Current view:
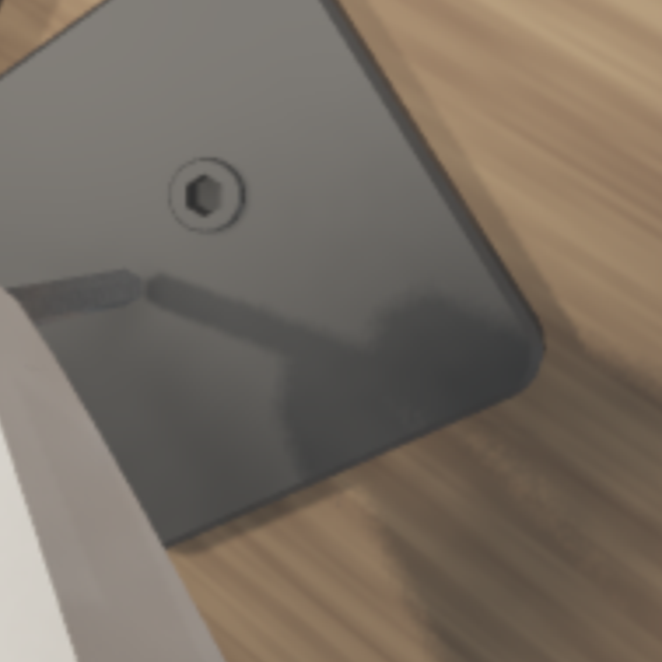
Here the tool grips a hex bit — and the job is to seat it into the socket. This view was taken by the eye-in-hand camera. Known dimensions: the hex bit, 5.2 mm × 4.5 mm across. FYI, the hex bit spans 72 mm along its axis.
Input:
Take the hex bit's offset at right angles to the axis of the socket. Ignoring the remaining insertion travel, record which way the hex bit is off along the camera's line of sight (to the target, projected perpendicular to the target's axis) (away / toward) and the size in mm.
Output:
Away, 12.5 mm
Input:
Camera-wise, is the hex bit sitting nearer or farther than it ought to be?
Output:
farther
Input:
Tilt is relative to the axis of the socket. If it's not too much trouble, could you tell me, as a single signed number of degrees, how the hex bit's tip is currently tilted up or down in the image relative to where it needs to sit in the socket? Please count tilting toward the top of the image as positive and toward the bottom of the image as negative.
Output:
-3°
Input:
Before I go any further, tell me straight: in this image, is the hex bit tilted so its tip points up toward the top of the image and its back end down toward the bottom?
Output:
No
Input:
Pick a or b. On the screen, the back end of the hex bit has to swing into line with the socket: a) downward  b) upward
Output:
a
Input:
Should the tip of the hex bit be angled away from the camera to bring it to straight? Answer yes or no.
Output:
yes
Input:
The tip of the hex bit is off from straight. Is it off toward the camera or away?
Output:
toward
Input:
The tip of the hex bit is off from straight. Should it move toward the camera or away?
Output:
away
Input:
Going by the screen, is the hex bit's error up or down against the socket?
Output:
The error is down on the screen.
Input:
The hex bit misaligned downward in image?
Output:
Yes
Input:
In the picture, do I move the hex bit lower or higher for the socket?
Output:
Move it higher in the picture.
